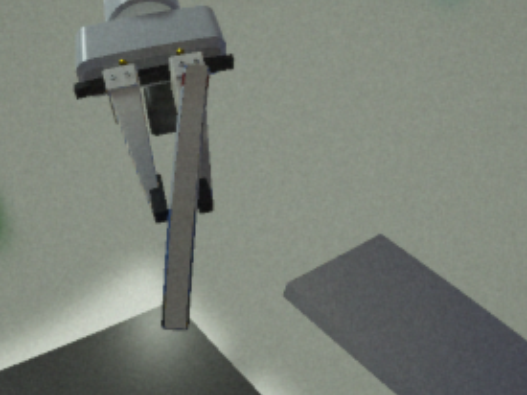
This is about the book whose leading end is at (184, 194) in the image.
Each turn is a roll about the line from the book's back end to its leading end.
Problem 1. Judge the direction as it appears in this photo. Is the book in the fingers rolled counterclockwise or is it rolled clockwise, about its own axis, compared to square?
clockwise

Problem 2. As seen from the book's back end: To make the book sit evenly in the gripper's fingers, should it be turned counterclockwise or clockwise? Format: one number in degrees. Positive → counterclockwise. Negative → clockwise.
-17

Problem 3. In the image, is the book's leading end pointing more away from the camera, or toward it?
toward
